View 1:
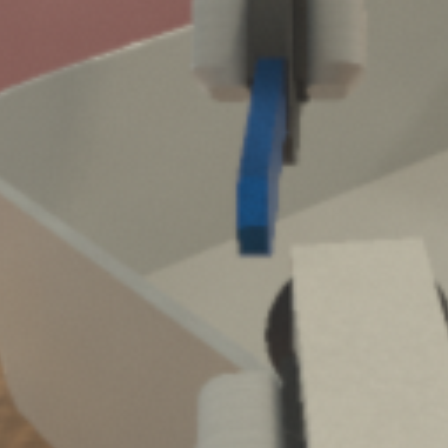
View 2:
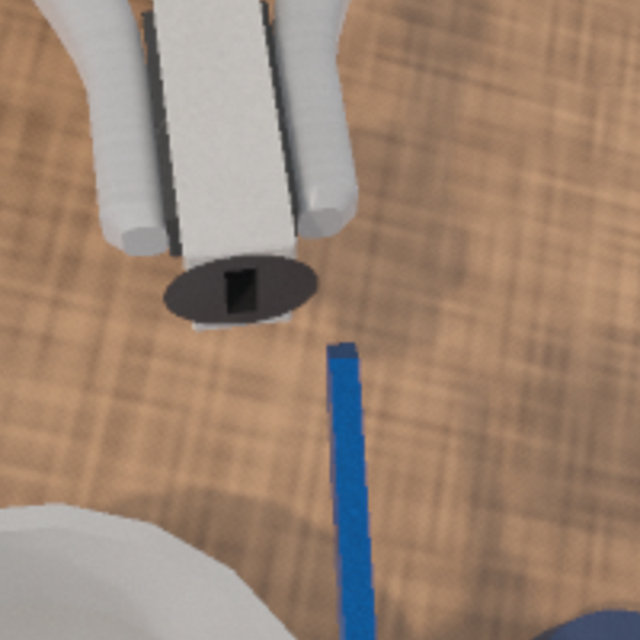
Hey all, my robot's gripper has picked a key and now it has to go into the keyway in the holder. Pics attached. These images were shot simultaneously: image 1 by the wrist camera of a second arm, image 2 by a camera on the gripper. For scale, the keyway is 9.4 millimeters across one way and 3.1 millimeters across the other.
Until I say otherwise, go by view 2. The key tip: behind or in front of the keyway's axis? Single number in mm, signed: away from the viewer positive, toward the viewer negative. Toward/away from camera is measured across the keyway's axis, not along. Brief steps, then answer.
View 2: tip at [340, 349], keyway at [241, 291]
View 1: tip at [252, 240], keyway at [358, 332]
Let g be the gap along the axis, d the offset away from view 2's camera, and s the offset to the right in view 2
s ≈ 8.3 mm
In view 2 it looks 6.4 mm out along the axis: 0.9 g + 0.44 d - 0.02 s = 6.4
In view 1 it looks 8.9 mm out along the axis: 0.52 g - 0.83 d + 0.17 s = 8.9
Solving: g = 9.0 mm, d = -3.4 mm
Answer: -3.4
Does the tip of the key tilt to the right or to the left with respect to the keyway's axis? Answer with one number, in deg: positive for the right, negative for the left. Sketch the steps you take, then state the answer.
Tip at [340, 349]
20 mm back along its center line: [352, 560]
If it were straight, that would be at [373, 560]
The difference has a component of 21.7 px to the left
At about 11.63 px/mm, that's 21.7 / 11.63 = 1.9 mm
Its tail end leans asin(1.9 / 20) = 5° that way, so its tip points to the right
Answer: +5
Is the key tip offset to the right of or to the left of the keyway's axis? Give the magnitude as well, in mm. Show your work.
Tip at [340, 349], keyway at [241, 291]
Gap along the axis ≈ 8.9 mm
Pushed straight in, it lands at [326, 263]
Its miss has a component of 88.1 px to the right
Scale that way ≈ 10.57 px/mm
Offset = 88.1 / 10.57 = 8.3 mm
Answer: 8.3 mm right
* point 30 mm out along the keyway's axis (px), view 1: [331, 170]
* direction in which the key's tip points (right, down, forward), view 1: [-0.02, 0.35, -0.94]
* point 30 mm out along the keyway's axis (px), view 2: [282, 596]
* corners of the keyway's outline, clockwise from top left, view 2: [224, 270], [257, 267], [258, 310], [227, 314]
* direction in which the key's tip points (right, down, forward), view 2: [-0.06, -0.92, 0.39]
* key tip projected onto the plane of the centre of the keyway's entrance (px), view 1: [255, 294]
